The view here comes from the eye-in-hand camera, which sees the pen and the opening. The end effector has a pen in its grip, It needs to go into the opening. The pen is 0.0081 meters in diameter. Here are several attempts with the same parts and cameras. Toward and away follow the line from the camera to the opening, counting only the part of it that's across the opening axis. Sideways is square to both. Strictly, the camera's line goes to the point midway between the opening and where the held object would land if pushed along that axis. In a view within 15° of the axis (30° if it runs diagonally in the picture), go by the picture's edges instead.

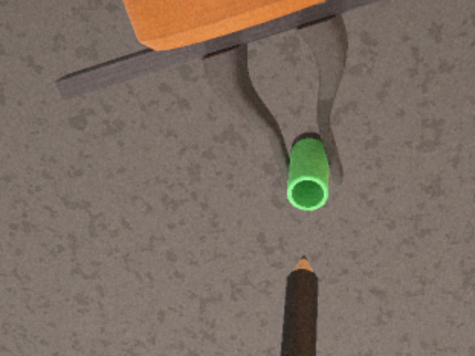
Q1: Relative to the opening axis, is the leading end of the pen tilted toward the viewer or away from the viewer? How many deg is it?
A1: 0°

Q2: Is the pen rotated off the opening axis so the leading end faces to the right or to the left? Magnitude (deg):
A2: 0°
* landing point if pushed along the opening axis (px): (307, 194)

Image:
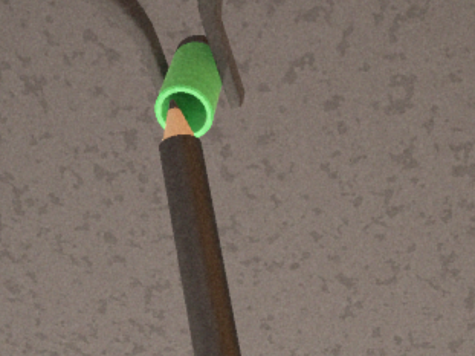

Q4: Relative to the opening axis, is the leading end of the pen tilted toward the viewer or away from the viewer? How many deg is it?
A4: toward, 24°

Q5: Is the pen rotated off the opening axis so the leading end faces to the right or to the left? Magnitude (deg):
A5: left, 25°
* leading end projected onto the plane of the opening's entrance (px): (178, 82)

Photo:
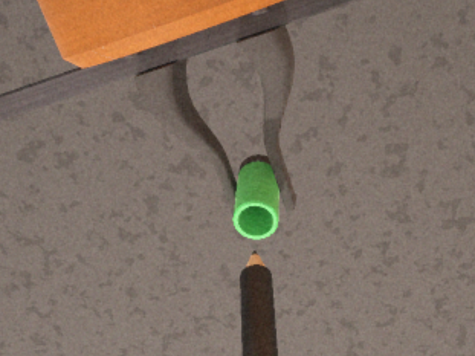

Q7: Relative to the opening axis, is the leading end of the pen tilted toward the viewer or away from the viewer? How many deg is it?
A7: toward, 3°

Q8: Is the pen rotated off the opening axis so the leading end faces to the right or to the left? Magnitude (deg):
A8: left, 5°
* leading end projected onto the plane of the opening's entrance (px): (256, 232)

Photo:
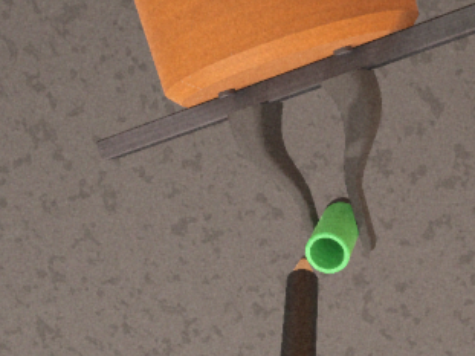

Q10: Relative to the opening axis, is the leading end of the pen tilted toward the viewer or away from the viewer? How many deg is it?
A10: toward, 7°

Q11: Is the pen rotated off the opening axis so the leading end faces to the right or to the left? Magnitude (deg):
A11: left, 15°
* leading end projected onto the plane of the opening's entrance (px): (309, 246)

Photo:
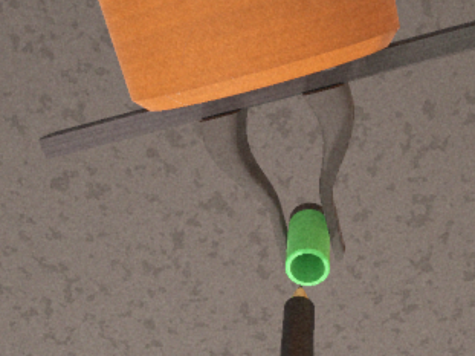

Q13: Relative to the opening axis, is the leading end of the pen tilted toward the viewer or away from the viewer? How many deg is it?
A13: 0°

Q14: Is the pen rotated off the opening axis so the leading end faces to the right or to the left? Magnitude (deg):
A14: 0°
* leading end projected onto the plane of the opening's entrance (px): (300, 283)

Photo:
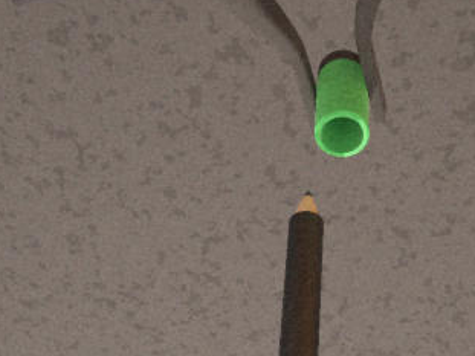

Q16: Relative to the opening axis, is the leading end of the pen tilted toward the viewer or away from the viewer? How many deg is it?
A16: toward, 6°

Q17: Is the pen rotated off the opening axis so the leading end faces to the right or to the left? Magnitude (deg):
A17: 0°
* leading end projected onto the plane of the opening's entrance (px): (308, 191)

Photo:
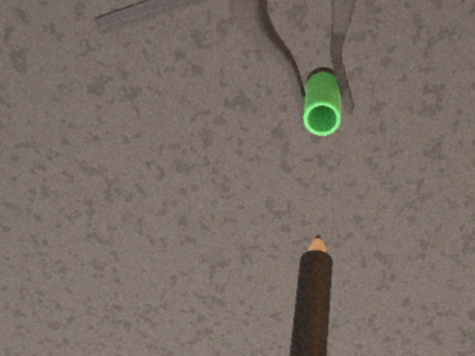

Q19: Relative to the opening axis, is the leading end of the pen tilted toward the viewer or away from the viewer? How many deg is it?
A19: toward, 4°

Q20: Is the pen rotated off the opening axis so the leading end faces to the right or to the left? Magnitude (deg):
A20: right, 2°
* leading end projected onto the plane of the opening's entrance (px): (323, 110)

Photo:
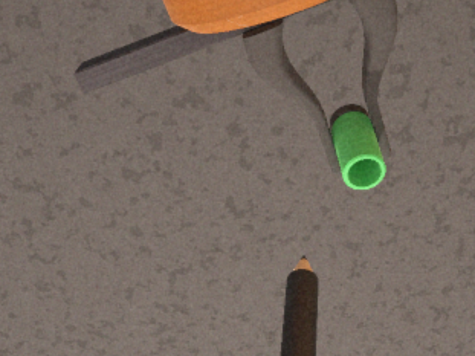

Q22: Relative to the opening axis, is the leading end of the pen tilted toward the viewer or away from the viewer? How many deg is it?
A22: away, 7°

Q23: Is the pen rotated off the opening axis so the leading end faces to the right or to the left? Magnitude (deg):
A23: right, 8°
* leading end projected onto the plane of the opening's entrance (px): (294, 201)
